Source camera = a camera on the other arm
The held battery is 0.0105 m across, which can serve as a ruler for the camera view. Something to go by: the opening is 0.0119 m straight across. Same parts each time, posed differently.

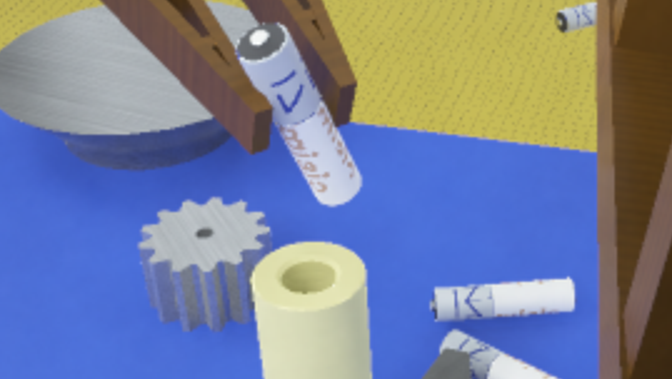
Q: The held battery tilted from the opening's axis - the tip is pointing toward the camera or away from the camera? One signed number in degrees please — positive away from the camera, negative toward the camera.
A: 15
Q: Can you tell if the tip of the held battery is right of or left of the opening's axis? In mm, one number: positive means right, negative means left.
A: 8.0
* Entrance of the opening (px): [308, 273]
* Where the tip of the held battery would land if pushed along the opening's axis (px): [343, 245]

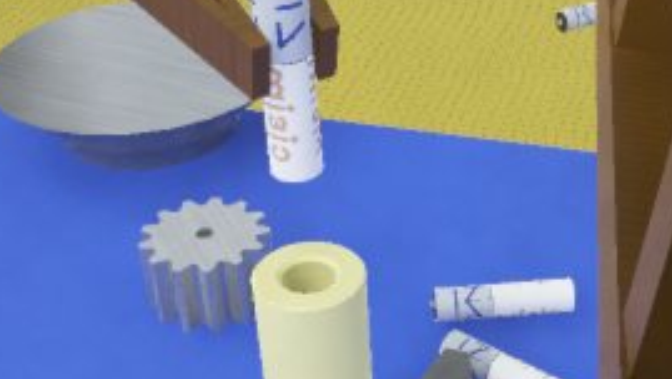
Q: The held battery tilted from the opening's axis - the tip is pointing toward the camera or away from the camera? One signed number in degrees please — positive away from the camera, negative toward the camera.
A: 0
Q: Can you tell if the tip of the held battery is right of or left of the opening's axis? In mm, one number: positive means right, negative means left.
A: -0.3
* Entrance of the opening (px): [308, 273]
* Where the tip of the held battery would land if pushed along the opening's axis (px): [307, 272]
